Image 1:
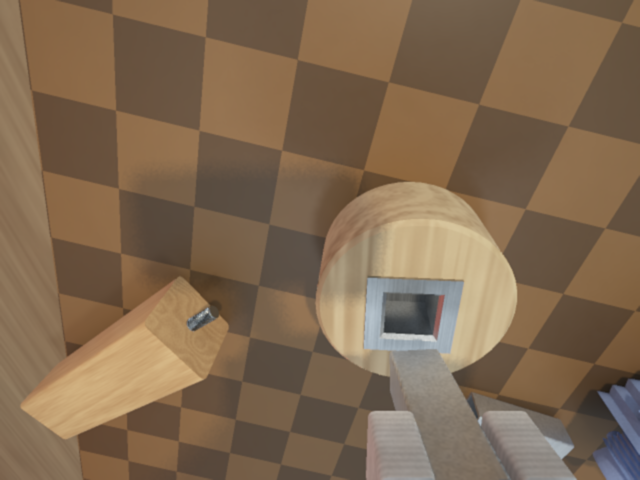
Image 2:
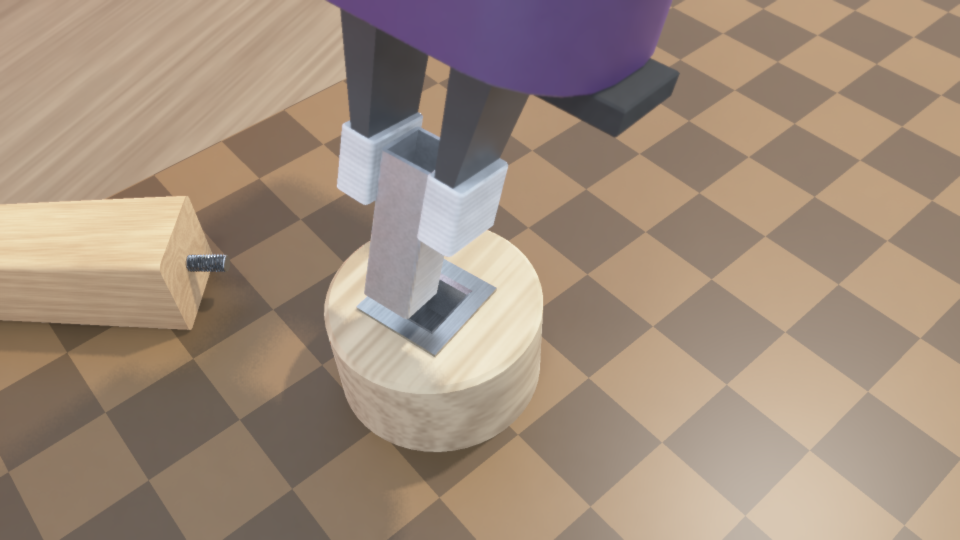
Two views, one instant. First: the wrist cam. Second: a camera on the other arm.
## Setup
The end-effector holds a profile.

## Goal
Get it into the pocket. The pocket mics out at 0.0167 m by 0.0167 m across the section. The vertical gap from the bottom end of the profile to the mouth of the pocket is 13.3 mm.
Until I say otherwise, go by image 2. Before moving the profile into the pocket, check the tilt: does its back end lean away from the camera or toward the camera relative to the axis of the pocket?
Away

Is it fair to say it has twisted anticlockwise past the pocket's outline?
Yes

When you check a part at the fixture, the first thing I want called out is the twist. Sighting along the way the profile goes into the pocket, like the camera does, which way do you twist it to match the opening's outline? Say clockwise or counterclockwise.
clockwise

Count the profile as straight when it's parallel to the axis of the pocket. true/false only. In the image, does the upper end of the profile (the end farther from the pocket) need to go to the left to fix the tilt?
true

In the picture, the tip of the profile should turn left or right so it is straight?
right

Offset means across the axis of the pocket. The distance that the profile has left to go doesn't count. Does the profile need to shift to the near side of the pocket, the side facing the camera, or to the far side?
far

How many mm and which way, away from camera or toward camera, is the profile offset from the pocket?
7.7 mm toward the camera.
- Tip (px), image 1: (414, 371)
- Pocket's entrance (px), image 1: (410, 317)
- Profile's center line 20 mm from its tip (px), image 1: (432, 415)
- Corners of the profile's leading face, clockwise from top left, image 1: (389, 351), (438, 348), (437, 391), (390, 393)
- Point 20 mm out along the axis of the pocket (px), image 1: (419, 362)
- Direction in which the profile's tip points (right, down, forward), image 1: [0.00, -0.25, 0.97]
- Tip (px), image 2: (400, 292)
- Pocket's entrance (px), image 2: (426, 297)
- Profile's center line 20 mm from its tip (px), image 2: (410, 237)
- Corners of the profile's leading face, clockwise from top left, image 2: (362, 293), (395, 266), (438, 291), (406, 320)
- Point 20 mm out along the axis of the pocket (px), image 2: (421, 251)
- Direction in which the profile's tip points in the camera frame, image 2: [-0.18, 0.73, 0.65]
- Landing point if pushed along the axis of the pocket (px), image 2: (405, 321)
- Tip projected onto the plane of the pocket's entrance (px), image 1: (409, 341)
